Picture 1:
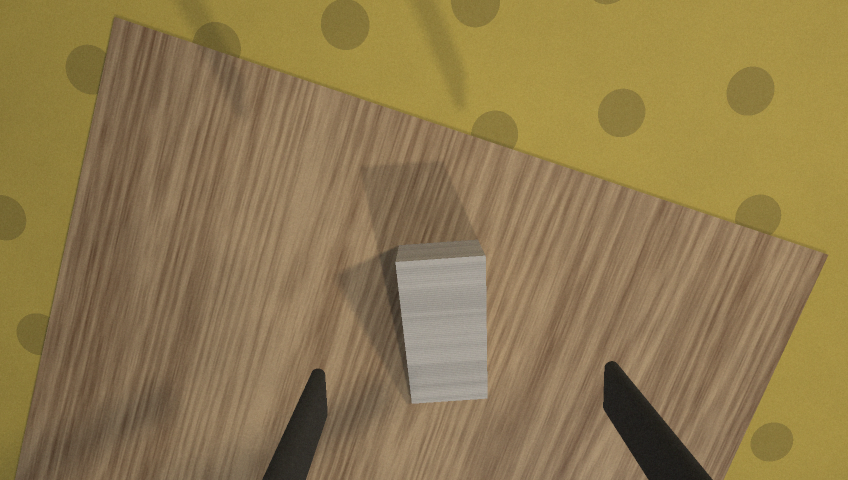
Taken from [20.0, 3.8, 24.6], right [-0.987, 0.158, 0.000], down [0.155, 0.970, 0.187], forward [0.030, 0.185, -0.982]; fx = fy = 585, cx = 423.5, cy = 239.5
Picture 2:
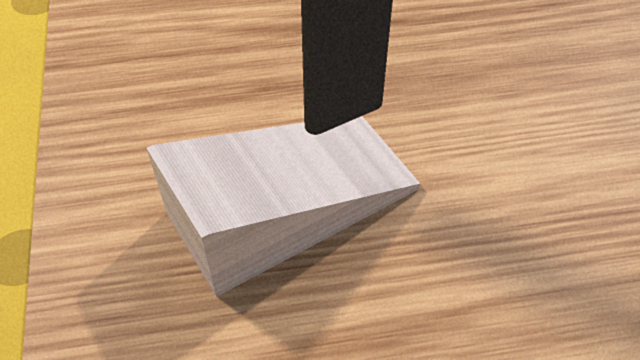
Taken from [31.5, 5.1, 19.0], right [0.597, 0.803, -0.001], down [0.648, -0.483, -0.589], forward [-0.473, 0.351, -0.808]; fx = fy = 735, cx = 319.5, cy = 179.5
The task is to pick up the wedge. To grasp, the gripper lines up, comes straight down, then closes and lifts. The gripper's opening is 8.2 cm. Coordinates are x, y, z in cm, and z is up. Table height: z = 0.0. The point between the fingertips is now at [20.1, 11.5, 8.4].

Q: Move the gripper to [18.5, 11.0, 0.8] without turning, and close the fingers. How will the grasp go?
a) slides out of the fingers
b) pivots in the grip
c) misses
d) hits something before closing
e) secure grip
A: e

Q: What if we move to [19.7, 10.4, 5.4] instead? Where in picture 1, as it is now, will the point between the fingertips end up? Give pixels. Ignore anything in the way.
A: [465, 321]
